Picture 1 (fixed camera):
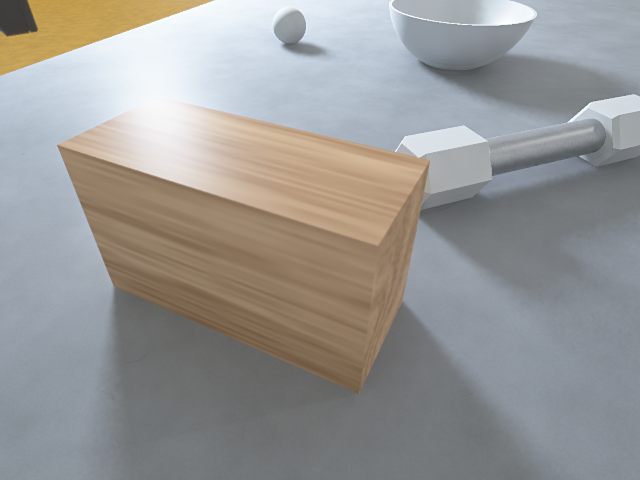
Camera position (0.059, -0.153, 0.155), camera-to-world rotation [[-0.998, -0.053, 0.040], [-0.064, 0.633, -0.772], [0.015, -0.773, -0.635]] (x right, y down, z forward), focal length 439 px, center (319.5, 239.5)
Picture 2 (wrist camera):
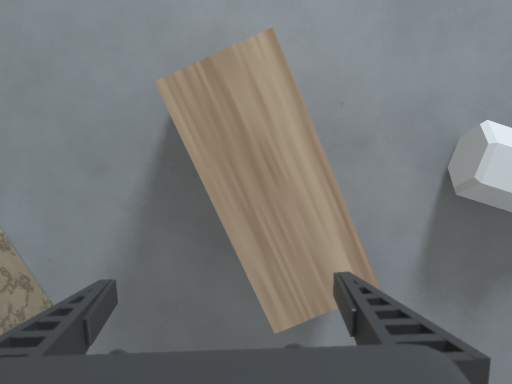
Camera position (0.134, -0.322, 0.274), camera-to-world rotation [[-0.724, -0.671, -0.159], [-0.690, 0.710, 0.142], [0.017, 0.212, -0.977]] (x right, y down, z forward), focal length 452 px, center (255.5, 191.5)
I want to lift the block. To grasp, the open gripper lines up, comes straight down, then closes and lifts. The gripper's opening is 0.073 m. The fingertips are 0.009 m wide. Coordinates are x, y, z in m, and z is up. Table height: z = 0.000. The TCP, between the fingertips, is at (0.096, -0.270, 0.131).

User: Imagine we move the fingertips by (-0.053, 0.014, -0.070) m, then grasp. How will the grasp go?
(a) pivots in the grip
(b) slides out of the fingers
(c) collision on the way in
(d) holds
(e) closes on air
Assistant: b

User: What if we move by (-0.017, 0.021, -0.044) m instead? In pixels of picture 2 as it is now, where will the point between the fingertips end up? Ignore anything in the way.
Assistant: (226, 302)

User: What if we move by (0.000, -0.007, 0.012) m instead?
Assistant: (239, 288)

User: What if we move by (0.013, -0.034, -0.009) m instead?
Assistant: (267, 185)

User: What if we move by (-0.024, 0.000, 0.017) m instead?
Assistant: (280, 360)

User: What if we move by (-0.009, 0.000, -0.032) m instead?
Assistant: (245, 269)

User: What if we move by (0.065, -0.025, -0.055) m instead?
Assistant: (159, 97)

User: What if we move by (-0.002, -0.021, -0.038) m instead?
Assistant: (267, 216)

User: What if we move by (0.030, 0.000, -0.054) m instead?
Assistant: (182, 193)
